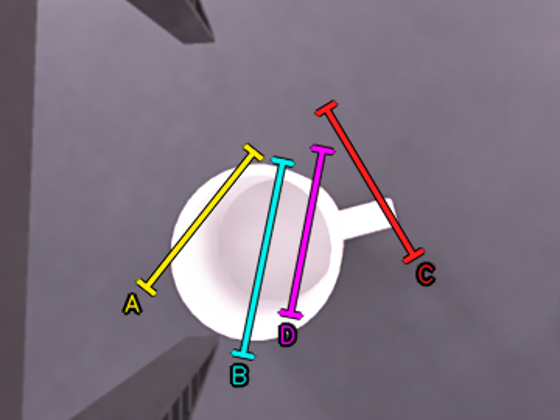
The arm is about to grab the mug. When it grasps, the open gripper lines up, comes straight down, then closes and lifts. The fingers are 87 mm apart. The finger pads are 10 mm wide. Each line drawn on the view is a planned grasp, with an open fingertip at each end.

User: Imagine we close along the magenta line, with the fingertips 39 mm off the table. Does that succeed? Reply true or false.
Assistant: false
